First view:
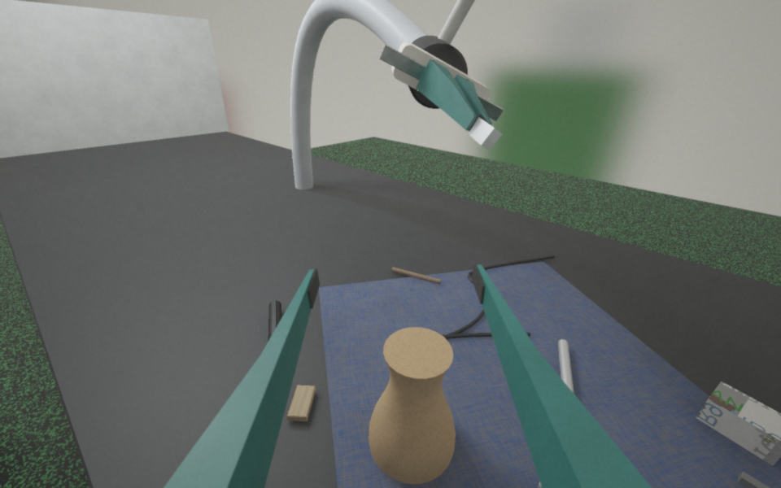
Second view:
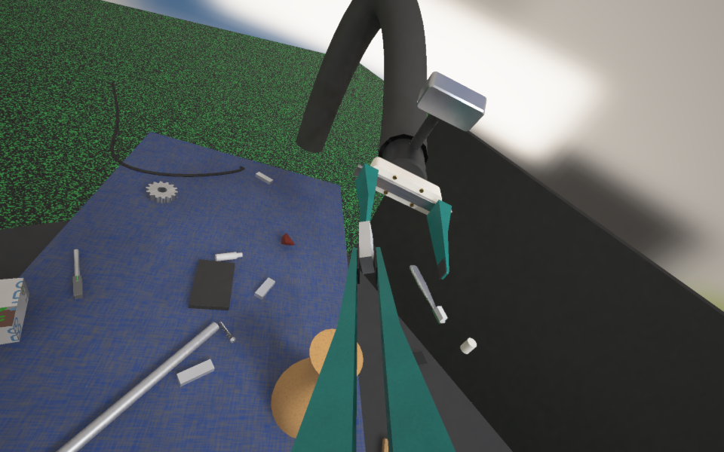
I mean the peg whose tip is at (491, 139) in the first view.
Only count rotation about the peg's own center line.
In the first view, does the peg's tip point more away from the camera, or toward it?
toward
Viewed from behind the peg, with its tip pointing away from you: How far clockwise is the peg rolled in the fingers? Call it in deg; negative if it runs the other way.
-8.2
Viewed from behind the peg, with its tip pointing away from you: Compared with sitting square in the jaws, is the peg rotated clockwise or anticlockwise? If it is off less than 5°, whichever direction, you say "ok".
anticlockwise
